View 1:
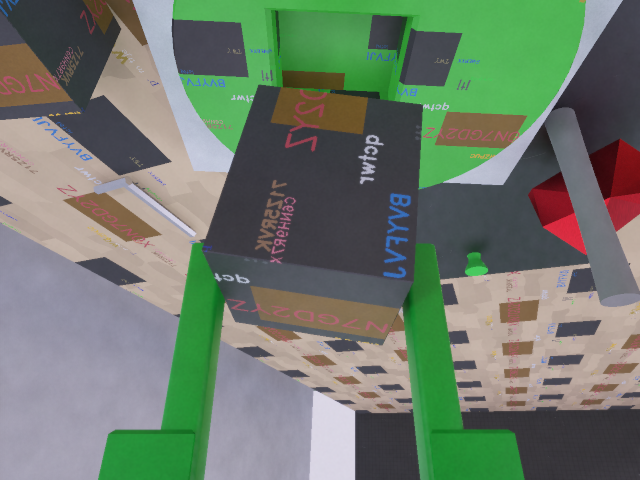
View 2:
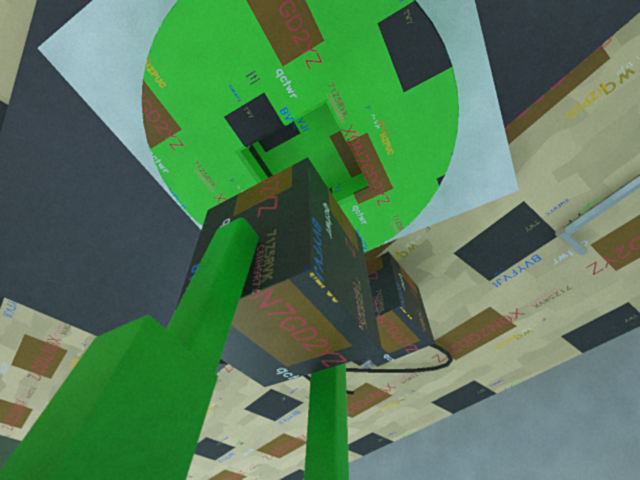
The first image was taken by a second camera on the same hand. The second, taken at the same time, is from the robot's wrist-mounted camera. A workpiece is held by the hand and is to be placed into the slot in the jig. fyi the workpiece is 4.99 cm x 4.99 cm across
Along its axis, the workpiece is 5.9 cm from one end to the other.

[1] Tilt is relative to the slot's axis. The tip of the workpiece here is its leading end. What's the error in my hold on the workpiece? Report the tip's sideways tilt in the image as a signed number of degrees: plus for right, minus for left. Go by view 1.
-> 6.8°
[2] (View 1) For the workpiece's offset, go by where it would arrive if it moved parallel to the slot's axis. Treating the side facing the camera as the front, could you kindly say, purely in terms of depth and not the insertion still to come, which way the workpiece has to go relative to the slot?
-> Toward the back
